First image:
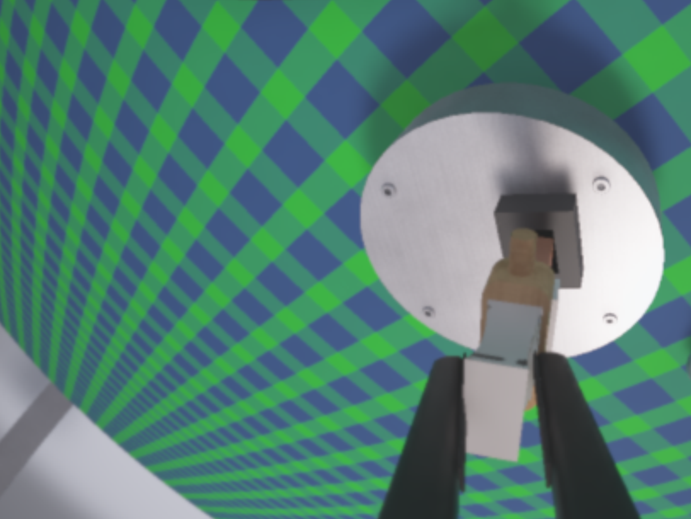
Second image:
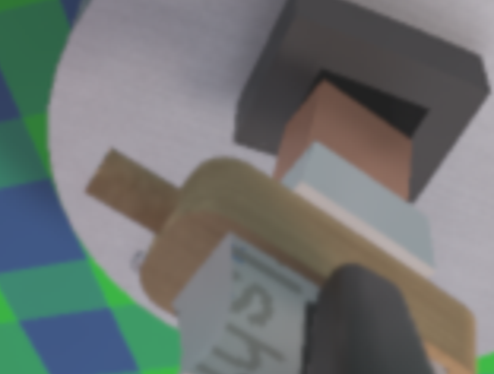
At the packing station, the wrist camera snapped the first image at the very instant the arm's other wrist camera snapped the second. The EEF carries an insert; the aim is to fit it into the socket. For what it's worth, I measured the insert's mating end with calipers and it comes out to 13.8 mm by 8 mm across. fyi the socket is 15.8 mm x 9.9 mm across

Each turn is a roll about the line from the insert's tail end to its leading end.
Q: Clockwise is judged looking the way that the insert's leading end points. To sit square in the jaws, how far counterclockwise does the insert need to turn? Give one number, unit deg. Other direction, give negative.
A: 5
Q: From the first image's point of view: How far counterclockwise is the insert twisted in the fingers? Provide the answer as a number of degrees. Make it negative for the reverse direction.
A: -5
